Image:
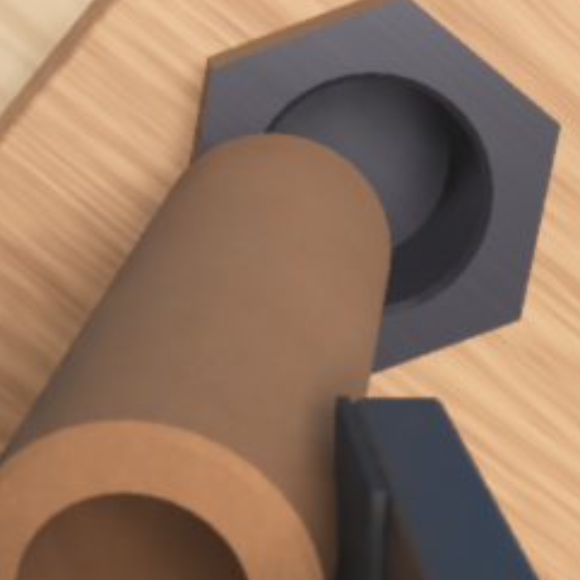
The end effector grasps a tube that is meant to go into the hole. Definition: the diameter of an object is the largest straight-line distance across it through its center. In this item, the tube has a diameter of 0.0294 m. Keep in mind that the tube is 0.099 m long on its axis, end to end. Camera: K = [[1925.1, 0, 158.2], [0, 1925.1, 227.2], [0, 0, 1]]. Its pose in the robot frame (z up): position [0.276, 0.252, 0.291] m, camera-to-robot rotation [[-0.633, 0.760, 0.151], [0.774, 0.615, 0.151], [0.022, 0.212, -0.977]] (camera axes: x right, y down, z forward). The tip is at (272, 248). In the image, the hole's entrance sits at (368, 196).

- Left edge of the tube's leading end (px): (156, 242)
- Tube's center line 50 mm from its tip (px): (218, 385)
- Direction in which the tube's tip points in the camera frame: [0.16, -0.27, 0.95]
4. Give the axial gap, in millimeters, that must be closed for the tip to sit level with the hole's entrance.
Unclear from nearly end-on: about 1 to 26 mm. A look from the side would help.
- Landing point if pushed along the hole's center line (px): (269, 240)
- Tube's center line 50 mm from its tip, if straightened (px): (312, 360)
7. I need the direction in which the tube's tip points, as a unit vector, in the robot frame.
[-0.16, 0.11, -0.98]
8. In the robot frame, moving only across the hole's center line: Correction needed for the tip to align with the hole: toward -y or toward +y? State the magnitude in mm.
+y, 6.1 mm
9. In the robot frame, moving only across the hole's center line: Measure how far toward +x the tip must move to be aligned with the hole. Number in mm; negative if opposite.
-12.3
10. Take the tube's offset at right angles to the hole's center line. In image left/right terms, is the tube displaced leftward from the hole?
Yes
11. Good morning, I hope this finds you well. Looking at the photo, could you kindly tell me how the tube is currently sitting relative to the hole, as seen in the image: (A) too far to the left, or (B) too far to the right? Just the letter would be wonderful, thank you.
A
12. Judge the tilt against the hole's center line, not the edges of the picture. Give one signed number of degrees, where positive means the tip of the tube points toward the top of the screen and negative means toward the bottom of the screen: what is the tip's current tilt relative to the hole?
3
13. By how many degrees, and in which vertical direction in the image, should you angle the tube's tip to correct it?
3° down
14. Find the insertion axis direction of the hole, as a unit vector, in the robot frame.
[0.00, 0.00, -1.00]
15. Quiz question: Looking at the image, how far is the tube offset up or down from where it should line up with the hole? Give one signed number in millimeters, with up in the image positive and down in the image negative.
-5.7 mm
